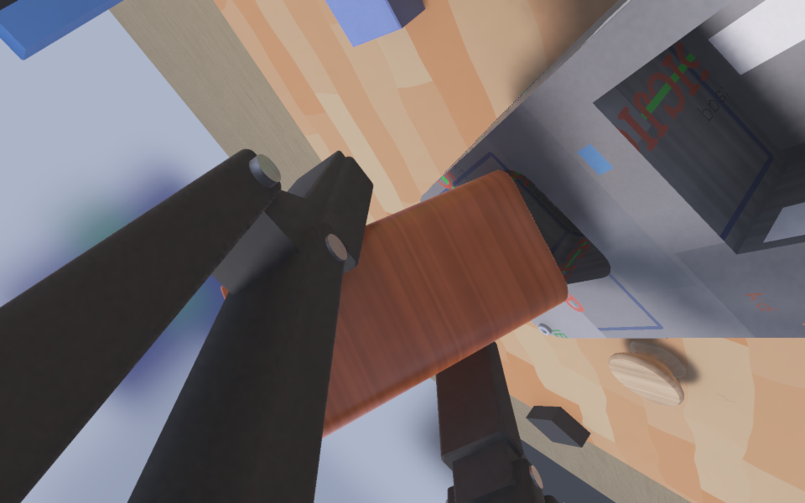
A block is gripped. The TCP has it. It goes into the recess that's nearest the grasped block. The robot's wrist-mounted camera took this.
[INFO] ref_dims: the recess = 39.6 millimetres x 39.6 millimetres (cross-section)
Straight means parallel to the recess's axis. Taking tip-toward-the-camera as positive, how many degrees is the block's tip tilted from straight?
-4.8 degrees
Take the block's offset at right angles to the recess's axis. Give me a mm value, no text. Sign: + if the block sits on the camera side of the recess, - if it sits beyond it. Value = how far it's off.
4.8
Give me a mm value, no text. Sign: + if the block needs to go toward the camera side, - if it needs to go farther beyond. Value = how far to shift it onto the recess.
-4.8
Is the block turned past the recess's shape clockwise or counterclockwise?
counterclockwise
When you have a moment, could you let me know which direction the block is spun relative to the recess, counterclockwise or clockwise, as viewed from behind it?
Counterclockwise
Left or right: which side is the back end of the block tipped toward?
Left
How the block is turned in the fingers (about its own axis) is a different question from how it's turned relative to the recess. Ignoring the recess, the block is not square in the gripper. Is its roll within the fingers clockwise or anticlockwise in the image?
Anticlockwise
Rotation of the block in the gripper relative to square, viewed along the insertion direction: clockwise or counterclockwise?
Counterclockwise
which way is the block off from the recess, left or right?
left
